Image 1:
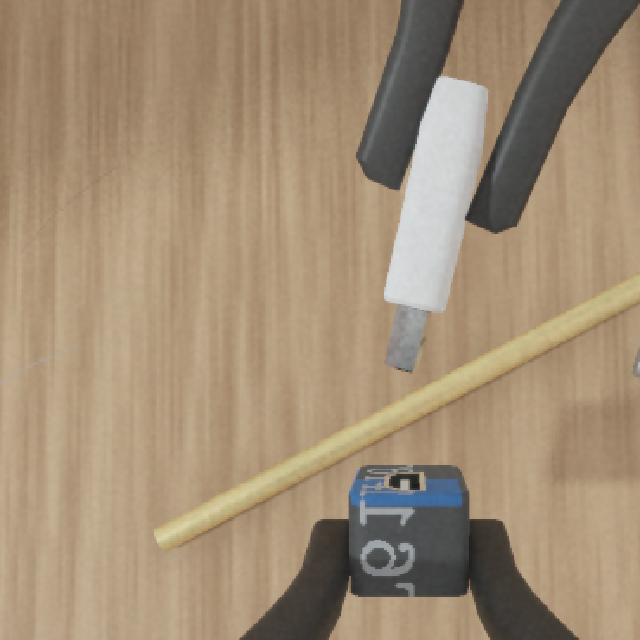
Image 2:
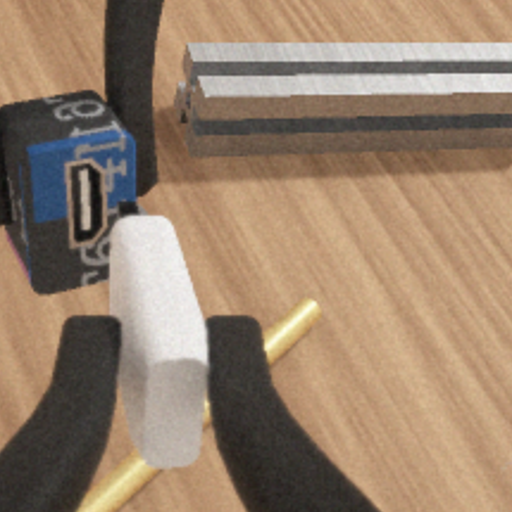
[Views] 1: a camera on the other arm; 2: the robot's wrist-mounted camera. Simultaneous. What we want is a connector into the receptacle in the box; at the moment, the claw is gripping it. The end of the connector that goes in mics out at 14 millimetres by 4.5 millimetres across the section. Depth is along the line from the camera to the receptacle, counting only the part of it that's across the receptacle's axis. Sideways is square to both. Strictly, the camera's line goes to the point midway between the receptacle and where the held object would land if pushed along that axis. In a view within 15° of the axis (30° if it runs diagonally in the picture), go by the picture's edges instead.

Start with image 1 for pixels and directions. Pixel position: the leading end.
[401, 366]
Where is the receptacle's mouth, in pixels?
[404, 481]
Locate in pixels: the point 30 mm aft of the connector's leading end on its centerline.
[449, 159]
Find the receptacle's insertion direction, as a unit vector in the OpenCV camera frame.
[0.00, 0.98, 0.21]
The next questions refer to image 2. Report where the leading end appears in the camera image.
[130, 242]
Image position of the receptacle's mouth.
[87, 202]
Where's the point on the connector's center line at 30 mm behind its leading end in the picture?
[163, 371]
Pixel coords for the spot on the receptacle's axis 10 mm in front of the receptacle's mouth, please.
[108, 236]
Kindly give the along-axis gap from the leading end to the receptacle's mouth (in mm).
18.5 mm
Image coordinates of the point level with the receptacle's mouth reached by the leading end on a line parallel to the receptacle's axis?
[88, 179]
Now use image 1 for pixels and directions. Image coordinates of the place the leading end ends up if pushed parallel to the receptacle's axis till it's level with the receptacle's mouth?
[402, 485]
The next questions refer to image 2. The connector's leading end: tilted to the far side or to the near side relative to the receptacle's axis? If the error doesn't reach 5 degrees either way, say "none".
Far side
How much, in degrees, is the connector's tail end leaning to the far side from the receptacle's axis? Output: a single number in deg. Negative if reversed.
-9
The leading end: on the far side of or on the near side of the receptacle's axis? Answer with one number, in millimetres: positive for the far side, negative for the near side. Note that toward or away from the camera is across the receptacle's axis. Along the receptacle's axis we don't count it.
-3.6
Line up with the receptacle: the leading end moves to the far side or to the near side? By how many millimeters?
Far side, 3.6 mm
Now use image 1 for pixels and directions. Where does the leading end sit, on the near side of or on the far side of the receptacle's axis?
Near side
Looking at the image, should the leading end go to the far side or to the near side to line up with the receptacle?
Far side
